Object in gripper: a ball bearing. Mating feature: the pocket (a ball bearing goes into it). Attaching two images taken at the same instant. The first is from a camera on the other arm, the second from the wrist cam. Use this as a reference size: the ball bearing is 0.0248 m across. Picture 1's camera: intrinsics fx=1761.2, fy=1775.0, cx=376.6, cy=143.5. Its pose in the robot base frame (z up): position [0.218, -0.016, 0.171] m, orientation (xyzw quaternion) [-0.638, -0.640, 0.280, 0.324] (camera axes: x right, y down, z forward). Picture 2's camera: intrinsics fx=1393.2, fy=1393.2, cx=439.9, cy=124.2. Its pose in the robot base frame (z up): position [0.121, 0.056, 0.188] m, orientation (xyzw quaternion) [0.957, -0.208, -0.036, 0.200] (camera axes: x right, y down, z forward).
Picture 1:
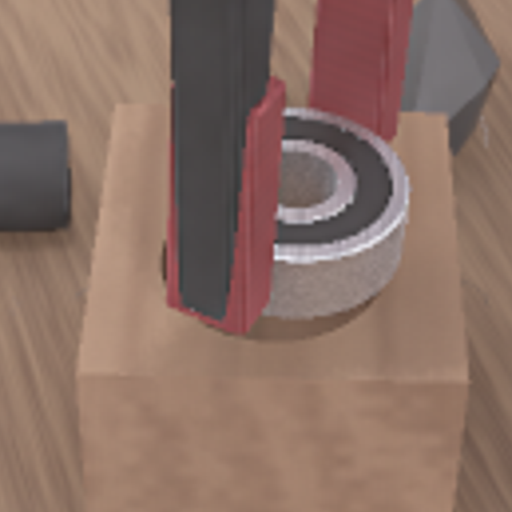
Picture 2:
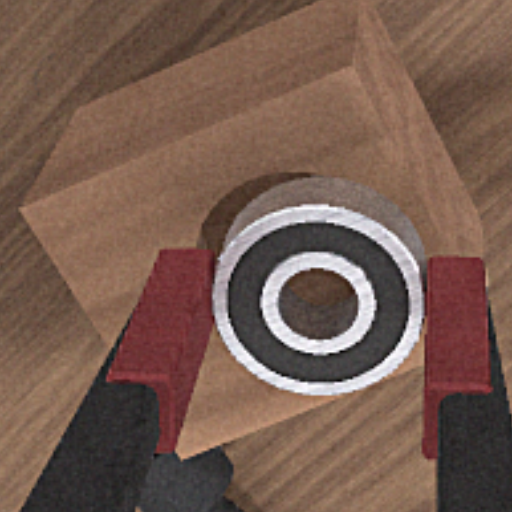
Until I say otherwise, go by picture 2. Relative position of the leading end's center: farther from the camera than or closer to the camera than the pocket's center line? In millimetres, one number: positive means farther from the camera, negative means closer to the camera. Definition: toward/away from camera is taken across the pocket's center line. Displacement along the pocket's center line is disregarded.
-4
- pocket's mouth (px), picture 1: (273, 260)
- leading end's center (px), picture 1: (289, 236)
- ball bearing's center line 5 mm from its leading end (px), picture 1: (292, 201)
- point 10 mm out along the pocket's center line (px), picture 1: (275, 194)
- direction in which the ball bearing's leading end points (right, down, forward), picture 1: [-0.09, 0.77, 0.63]
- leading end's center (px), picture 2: (324, 271)
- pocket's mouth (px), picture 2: (296, 263)
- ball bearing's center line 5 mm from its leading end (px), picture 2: (320, 291)
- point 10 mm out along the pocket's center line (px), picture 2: (290, 304)
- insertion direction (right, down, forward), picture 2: [-0.02, -0.40, 0.92]
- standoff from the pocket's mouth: 9 mm
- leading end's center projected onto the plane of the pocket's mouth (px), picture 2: (328, 237)
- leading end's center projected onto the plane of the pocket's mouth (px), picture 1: (287, 293)
